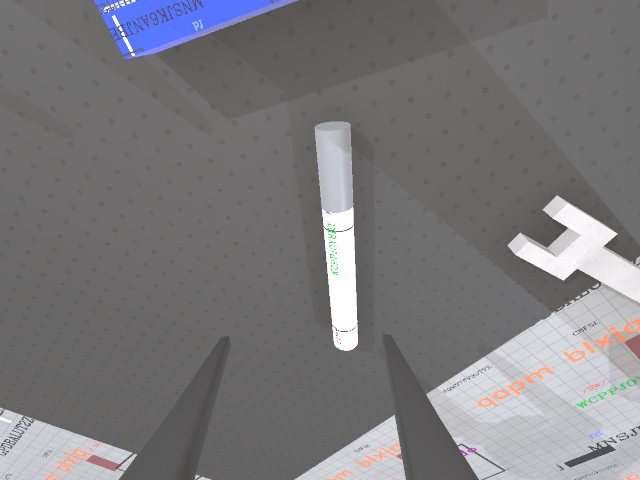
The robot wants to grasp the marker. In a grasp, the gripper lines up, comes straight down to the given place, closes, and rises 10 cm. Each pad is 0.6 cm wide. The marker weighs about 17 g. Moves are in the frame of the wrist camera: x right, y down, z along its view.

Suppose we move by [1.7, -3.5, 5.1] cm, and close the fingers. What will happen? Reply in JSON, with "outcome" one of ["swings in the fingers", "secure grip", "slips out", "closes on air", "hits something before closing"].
{"outcome": "secure grip"}

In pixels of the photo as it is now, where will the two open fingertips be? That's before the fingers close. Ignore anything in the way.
[283, 250] and [395, 247]

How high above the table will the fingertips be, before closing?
0.8 cm

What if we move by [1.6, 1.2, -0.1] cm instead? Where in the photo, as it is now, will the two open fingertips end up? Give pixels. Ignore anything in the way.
[270, 371] and [423, 369]

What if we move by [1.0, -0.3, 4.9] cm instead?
[270, 308] and [384, 307]
